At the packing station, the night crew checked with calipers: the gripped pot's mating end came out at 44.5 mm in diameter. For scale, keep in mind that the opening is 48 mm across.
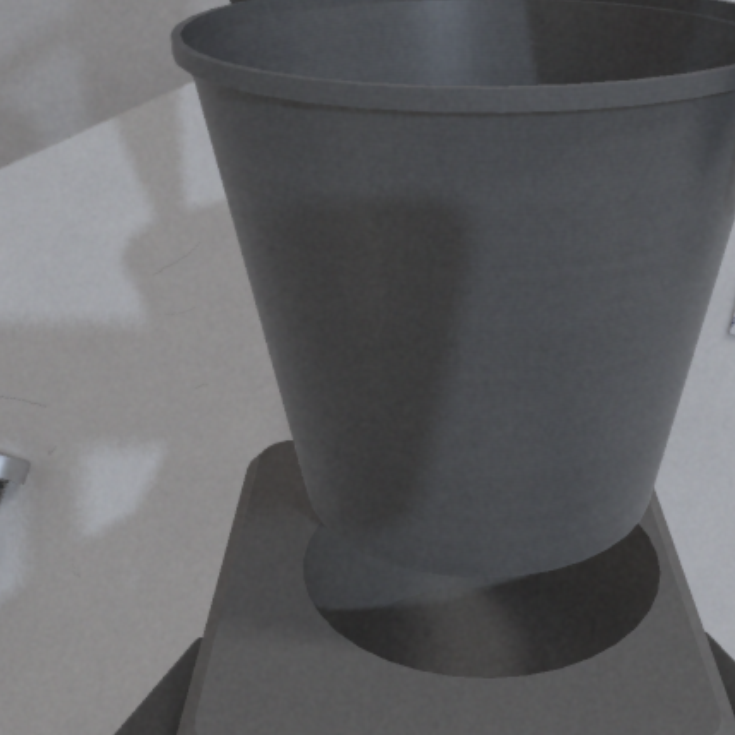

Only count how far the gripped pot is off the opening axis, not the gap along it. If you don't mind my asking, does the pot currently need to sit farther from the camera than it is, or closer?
farther
